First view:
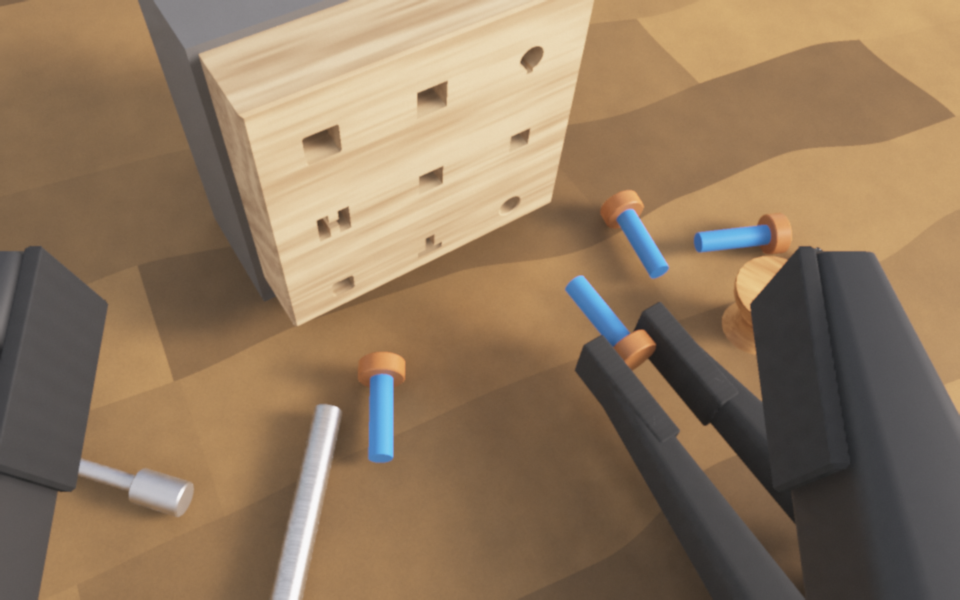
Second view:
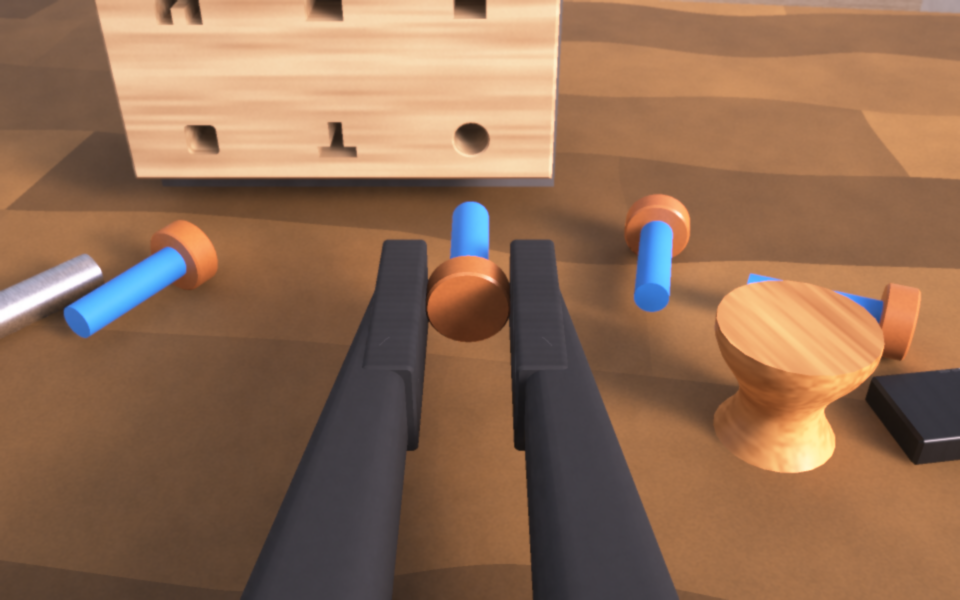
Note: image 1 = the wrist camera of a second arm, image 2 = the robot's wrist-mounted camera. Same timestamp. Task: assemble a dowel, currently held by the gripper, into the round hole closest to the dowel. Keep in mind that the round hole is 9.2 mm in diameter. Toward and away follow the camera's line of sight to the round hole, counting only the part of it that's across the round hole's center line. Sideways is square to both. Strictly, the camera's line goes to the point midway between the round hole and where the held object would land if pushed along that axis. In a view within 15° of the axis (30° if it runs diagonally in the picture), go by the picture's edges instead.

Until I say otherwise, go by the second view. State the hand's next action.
It's lined up and straight, so guide it straight in.
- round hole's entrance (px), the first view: x=509, y=205
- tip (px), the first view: x=574, y=283
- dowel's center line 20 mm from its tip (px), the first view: x=608, y=324
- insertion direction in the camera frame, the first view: [-0.54, -0.73, 0.41]
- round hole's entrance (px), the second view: x=470, y=139
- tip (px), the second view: x=470, y=217
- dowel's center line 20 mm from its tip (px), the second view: x=469, y=264
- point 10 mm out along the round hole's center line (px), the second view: x=470, y=156
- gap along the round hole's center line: 41.1 mm
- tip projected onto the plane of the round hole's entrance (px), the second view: x=472, y=140
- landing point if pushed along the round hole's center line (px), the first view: x=510, y=205
